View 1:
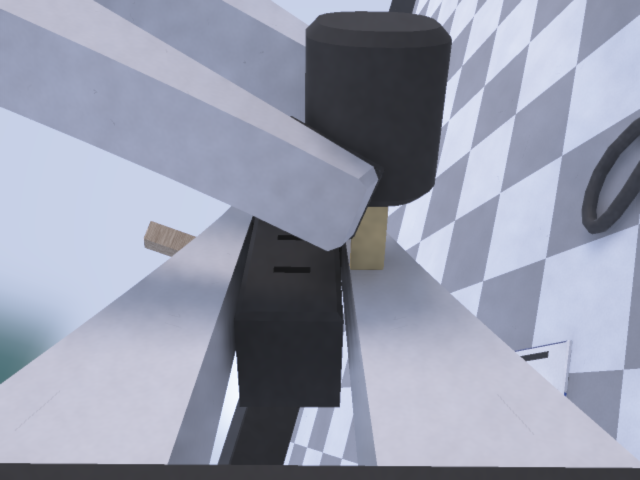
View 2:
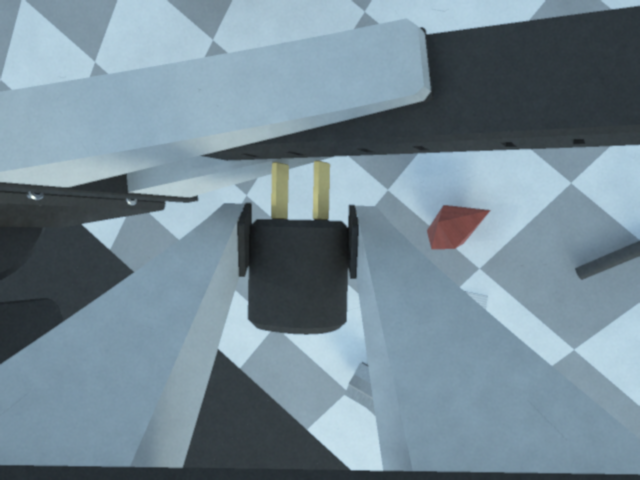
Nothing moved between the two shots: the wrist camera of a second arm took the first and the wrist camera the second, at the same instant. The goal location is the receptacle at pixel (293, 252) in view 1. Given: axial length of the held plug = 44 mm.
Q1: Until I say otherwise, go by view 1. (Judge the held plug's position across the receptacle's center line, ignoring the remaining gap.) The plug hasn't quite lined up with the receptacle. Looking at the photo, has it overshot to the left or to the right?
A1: It has overshot to the right.
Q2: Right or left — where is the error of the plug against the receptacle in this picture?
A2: Right
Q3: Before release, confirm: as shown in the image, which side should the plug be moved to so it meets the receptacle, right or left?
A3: Left
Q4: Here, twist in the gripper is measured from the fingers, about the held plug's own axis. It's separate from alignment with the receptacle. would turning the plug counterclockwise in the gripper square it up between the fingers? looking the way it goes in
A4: no
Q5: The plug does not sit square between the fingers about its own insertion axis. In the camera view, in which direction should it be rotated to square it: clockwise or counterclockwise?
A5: Clockwise
